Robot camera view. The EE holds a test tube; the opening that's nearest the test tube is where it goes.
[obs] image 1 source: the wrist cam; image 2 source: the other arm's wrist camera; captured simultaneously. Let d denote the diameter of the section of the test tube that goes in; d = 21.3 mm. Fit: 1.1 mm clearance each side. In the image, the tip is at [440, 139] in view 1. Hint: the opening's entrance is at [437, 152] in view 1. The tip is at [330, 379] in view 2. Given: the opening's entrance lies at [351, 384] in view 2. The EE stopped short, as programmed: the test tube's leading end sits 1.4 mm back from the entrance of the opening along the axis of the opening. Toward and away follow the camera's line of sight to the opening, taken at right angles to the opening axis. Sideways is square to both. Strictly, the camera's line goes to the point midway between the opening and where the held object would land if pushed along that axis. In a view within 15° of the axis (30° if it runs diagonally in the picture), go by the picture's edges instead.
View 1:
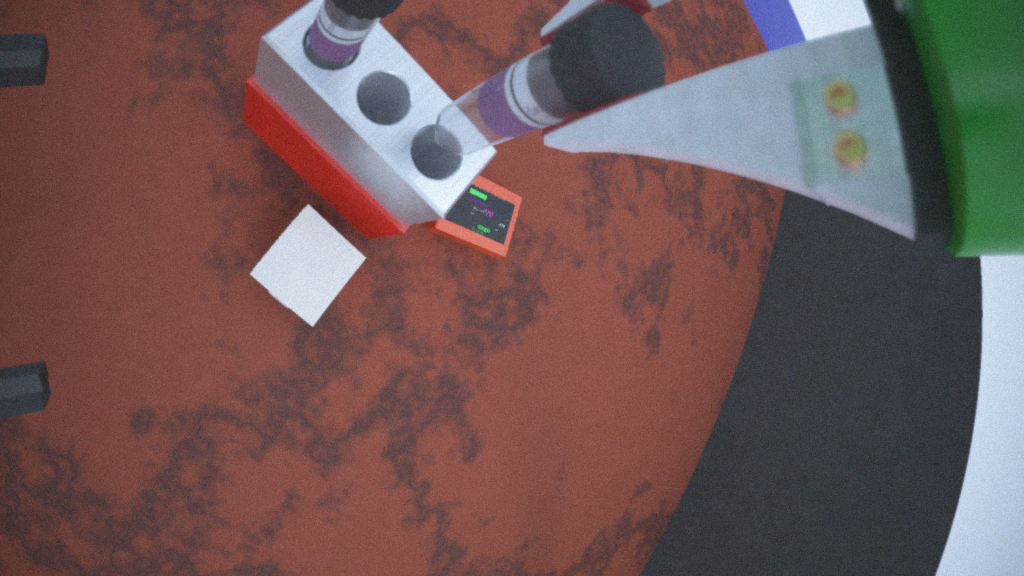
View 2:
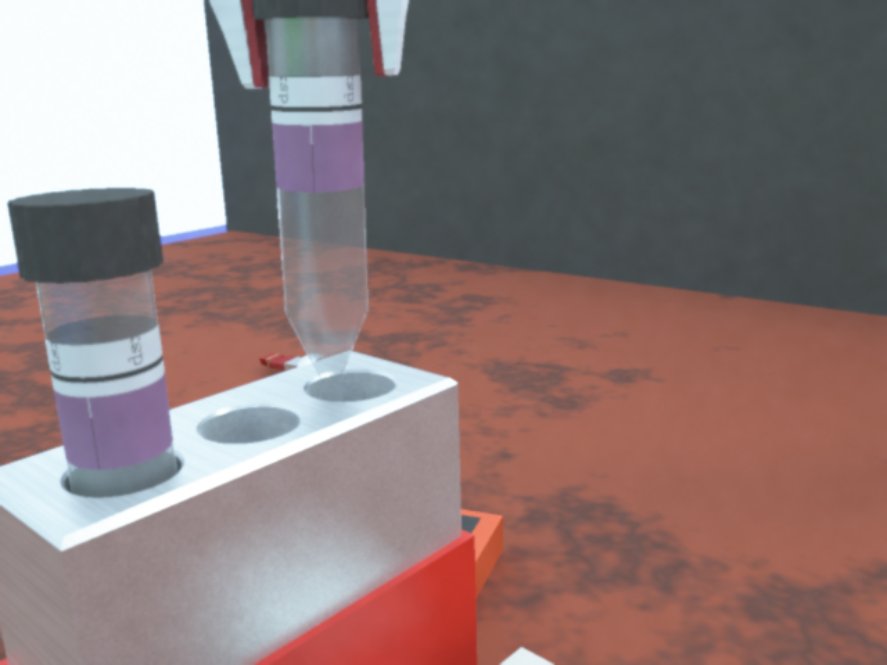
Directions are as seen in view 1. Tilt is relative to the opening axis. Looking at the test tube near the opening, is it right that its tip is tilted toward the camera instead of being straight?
No
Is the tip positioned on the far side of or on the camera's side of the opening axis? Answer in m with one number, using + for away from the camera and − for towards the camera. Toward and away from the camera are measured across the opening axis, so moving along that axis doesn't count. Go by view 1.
0.0034
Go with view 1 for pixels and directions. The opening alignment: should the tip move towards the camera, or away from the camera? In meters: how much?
Towards, 0.0034 m
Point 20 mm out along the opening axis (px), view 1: [460, 141]
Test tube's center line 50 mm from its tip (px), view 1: [504, 107]
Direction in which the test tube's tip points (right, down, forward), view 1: [-0.55, -0.09, 0.83]
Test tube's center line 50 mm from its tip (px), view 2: [320, 190]
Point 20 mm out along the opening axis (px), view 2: [346, 311]
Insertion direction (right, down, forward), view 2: [0.03, 0.96, 0.28]
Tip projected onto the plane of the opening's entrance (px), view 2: [330, 384]
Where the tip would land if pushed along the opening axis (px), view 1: [439, 140]
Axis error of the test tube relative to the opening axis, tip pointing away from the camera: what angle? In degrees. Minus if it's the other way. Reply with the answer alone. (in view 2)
3
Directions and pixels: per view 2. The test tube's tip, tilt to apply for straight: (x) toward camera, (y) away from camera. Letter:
x
